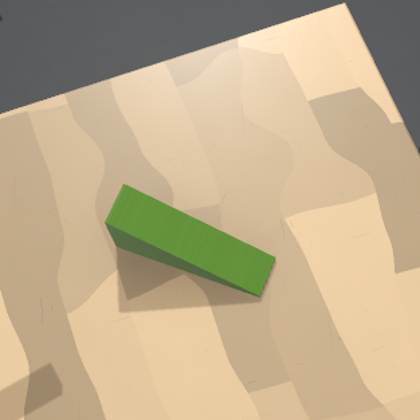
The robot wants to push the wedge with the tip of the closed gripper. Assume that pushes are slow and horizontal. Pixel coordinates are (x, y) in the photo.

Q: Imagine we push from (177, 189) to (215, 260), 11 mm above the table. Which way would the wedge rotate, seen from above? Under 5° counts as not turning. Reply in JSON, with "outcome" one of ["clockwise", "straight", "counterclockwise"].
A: {"outcome": "clockwise"}
